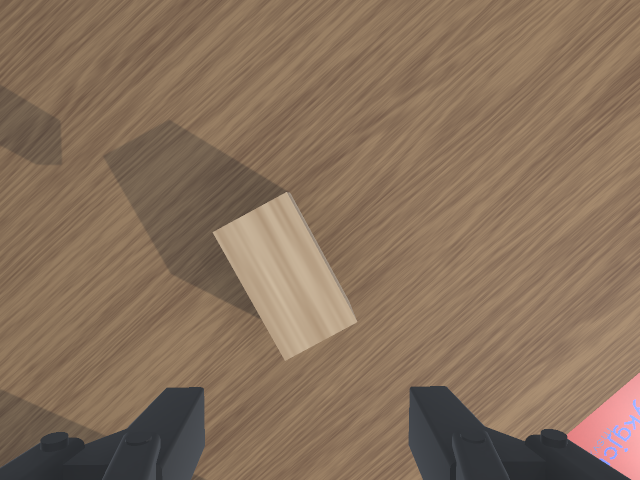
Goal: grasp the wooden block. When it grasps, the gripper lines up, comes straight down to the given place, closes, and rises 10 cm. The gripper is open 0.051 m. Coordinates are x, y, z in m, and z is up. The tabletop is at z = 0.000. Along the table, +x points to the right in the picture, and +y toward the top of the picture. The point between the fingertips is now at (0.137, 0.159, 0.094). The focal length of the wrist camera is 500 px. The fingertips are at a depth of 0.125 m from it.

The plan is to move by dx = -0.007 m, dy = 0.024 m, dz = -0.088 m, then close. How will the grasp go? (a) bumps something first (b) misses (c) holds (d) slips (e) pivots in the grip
c

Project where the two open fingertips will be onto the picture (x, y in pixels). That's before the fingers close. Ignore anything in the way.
(229, 269) and (350, 270)

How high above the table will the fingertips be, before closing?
0.006 m
